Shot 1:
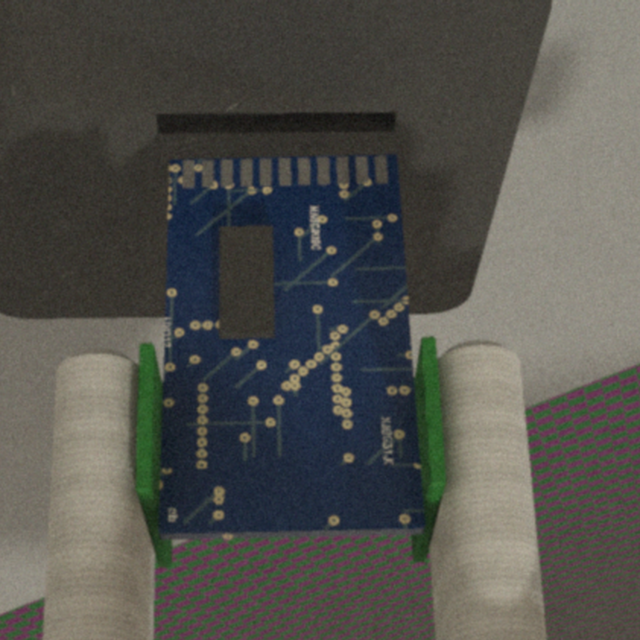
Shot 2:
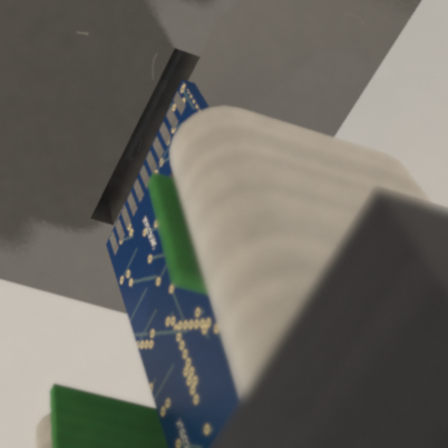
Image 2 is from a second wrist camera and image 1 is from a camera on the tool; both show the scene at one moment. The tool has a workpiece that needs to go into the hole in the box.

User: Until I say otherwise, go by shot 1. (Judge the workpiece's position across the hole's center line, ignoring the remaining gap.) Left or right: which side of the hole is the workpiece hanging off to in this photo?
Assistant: right
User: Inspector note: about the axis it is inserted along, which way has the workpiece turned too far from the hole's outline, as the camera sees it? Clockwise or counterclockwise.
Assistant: counterclockwise
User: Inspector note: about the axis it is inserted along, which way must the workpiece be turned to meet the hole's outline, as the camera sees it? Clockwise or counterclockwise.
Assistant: clockwise
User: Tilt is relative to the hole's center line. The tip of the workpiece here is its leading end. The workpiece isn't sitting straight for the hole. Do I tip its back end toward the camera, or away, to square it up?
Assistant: Away
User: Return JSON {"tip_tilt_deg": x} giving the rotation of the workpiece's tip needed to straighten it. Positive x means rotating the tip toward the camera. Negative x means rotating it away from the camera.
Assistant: {"tip_tilt_deg": 4}
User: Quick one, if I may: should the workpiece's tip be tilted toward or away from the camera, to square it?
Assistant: Toward
